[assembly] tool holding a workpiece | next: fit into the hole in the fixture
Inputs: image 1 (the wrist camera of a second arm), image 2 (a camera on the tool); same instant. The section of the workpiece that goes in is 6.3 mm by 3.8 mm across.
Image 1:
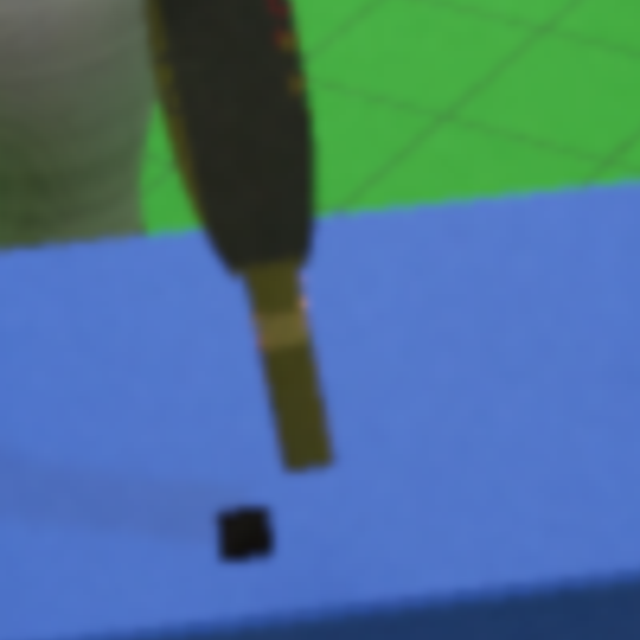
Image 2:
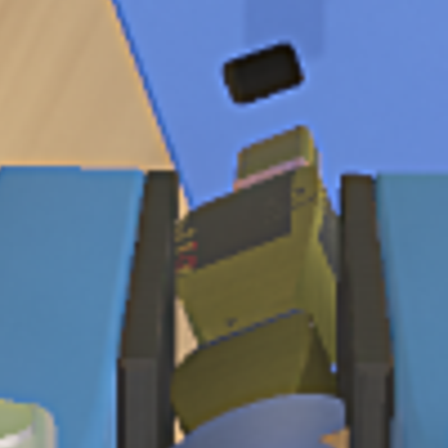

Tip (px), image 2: (279, 156)
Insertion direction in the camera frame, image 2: [-0.01, -0.15, 0.99]
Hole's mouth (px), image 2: (262, 74)
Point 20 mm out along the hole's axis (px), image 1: (209, 304)
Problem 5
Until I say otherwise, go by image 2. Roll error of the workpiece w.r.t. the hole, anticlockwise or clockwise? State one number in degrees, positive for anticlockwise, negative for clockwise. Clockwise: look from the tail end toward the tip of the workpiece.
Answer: +2
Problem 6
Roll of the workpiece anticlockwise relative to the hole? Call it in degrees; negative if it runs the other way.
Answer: +2
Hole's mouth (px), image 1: (245, 534)
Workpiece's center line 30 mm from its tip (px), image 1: (233, 82)
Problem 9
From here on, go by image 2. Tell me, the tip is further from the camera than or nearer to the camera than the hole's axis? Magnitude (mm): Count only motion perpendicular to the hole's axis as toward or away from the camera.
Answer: Further, 5 mm
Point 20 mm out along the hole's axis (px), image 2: (259, 142)
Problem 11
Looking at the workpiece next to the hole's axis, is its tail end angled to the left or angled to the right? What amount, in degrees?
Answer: Left, 1°
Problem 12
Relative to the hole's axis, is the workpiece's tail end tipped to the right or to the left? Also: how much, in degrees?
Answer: Left, 1°
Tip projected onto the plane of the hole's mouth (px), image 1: (317, 527)
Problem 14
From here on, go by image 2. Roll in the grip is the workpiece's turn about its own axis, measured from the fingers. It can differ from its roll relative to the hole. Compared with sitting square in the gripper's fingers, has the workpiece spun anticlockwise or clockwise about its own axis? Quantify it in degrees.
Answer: Anticlockwise, 23°
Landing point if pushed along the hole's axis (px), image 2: (280, 131)
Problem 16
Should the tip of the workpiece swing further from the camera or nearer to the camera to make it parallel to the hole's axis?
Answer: Nearer
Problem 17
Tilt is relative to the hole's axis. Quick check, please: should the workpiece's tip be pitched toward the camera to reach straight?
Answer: Yes
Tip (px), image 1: (306, 446)
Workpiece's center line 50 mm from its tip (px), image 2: (261, 359)
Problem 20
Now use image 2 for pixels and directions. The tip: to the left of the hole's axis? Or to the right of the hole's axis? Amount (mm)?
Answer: Right, 2 mm
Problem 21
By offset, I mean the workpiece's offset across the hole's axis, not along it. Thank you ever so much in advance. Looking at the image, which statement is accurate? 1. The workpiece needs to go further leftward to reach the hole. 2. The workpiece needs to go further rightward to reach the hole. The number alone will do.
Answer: 1
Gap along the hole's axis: 7 mm
